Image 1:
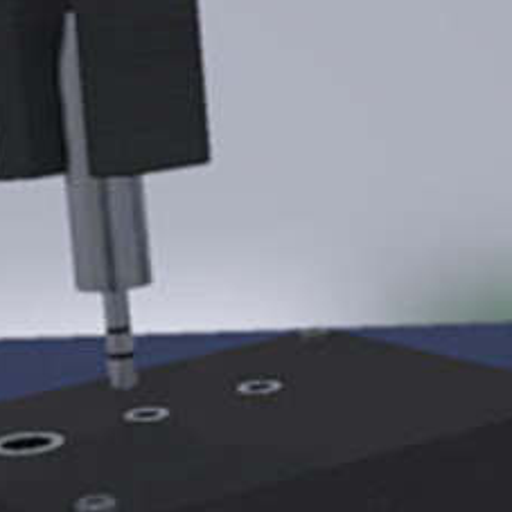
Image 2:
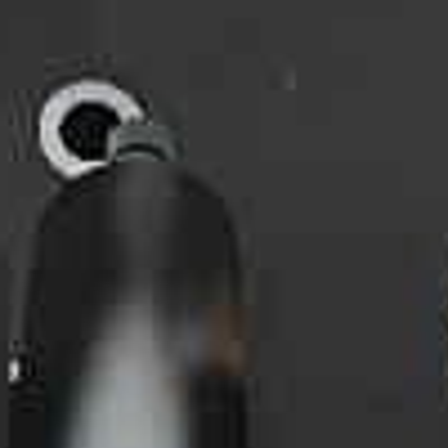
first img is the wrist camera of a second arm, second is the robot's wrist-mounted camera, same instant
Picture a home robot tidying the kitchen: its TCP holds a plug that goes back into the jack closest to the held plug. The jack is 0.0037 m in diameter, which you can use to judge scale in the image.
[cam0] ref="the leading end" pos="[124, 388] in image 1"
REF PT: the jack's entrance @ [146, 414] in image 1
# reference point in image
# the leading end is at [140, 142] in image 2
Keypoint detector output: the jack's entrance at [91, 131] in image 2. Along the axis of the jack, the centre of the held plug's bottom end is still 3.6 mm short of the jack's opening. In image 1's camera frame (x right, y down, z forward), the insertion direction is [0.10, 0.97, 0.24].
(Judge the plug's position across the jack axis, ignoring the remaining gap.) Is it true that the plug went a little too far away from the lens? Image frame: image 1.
Yes
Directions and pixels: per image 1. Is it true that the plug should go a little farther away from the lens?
No
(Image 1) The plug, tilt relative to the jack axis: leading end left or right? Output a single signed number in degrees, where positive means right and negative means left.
0
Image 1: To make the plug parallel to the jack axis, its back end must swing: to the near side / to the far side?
near side
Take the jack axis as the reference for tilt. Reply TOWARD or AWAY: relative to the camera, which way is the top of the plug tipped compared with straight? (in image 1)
AWAY
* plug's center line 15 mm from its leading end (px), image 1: [113, 278]
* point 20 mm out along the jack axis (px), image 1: [132, 268]
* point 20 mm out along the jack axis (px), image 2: [66, 282]
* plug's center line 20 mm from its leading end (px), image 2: [134, 310]
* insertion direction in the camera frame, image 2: [0.05, -0.48, 0.88]
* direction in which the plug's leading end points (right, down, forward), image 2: [0.02, -0.50, 0.86]
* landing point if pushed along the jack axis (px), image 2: [143, 118]
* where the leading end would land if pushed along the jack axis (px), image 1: [126, 413]
